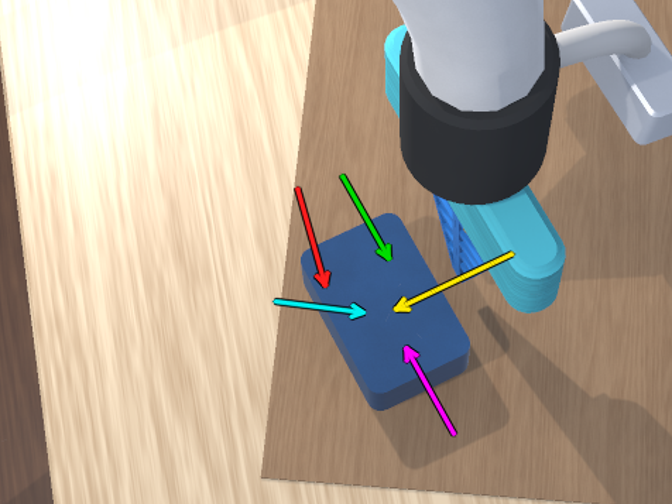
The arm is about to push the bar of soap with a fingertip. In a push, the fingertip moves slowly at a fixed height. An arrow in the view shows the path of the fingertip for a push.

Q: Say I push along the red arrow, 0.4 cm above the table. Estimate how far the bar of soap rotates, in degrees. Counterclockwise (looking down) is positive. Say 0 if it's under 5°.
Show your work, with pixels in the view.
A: The push goes from (297, 188) to (325, 285).
In the view, it goes mostly down.
The center of mass is at (384, 311). Projected to the push's height, it's at (384, 317).
The push's line passes left of the center of mass.
Pushing down, left of the center of mass, turns it counterclockwise.
Answer: 13
